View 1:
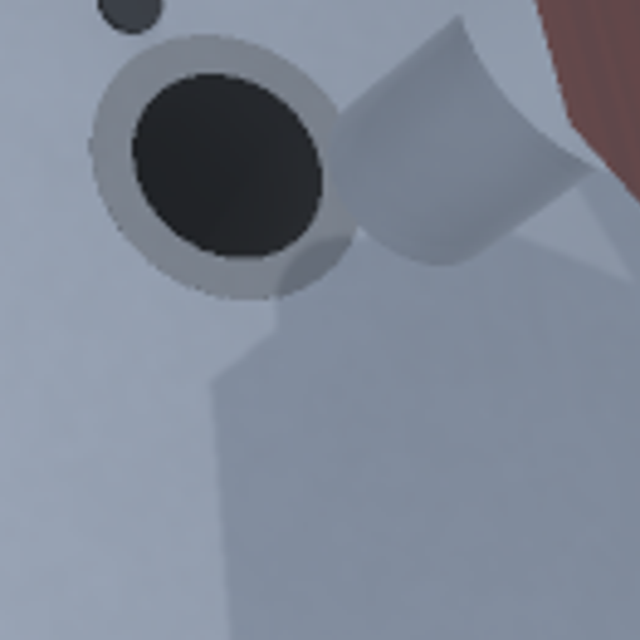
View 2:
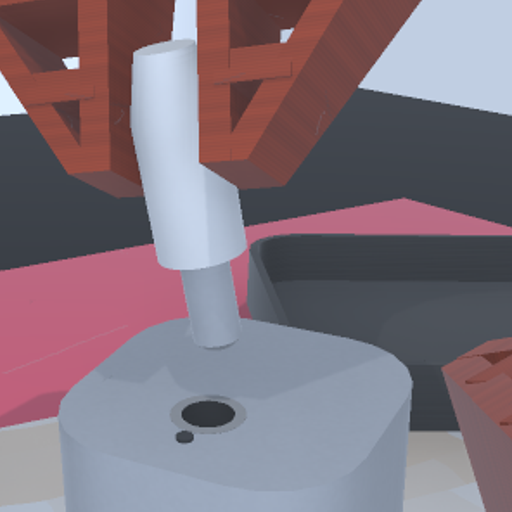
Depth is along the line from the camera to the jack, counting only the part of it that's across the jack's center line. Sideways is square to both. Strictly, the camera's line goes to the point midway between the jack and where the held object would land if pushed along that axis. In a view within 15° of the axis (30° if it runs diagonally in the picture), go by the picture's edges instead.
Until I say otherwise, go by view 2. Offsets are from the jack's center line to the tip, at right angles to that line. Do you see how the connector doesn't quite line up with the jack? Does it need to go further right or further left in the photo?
It needs to go further left.
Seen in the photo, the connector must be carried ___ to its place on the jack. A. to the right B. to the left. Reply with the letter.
B
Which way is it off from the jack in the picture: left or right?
Right
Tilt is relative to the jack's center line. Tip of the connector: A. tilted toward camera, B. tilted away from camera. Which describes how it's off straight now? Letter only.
A
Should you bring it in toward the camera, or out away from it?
In toward the camera
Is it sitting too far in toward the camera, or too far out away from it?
Too far out away from it
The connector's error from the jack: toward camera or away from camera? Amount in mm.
Away from camera, 3.5 mm.
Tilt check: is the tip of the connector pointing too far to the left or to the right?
right
